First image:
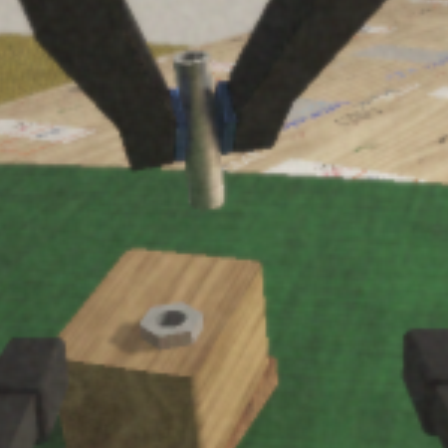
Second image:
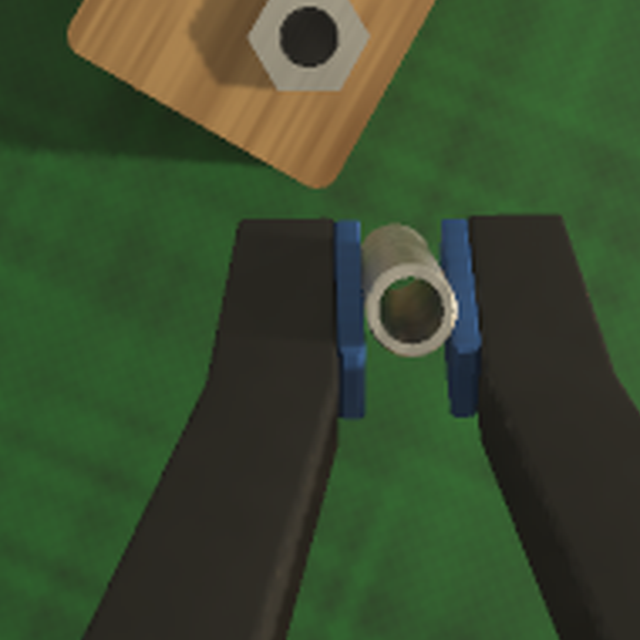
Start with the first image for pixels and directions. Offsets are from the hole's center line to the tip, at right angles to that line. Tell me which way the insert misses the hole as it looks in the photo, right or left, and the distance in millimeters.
Right, 11 millimeters
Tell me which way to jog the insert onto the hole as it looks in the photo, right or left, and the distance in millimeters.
Left, 11 millimeters
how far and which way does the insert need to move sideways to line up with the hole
11 mm left
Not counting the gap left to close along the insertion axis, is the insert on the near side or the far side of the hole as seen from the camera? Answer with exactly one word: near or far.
near
